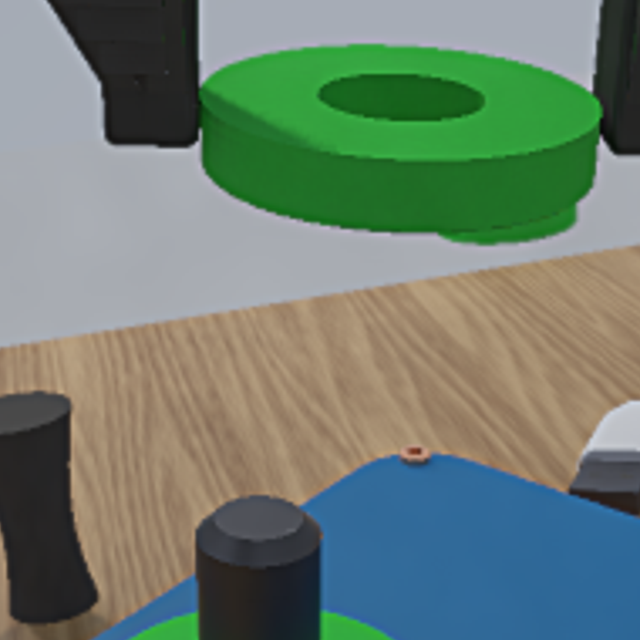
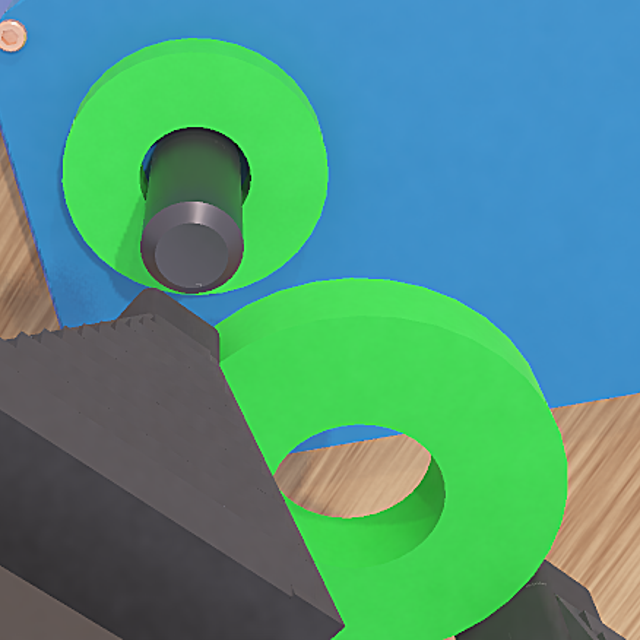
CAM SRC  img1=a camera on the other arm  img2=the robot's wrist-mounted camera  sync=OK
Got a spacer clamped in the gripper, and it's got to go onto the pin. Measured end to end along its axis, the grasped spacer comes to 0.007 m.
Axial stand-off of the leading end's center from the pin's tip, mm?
35.2 mm
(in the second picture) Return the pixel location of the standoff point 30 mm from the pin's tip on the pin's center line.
(185, 397)
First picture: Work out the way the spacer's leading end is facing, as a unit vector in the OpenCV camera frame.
[-0.06, 0.86, 0.51]
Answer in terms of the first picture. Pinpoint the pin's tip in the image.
(258, 517)
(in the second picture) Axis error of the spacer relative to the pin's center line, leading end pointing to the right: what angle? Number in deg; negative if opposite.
0
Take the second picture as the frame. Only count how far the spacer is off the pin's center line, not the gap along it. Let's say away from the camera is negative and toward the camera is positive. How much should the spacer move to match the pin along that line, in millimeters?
+3.6 mm
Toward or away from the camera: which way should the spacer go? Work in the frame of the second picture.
Toward the camera
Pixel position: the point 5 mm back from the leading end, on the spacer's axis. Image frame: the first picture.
(401, 115)
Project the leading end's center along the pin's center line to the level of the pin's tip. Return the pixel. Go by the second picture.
(318, 273)
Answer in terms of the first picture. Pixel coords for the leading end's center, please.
(399, 165)
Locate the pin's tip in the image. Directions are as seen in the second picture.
(191, 255)
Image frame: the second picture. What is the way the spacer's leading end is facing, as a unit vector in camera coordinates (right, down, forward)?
[0.00, -0.36, 0.93]
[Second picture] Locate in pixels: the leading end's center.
(348, 450)
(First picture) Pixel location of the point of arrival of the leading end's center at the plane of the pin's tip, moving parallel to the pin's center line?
(387, 478)
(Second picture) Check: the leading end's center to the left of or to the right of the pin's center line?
right
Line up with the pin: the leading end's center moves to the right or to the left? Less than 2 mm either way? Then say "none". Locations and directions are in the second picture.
left
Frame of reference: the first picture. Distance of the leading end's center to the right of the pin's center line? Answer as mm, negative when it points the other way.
+13.6
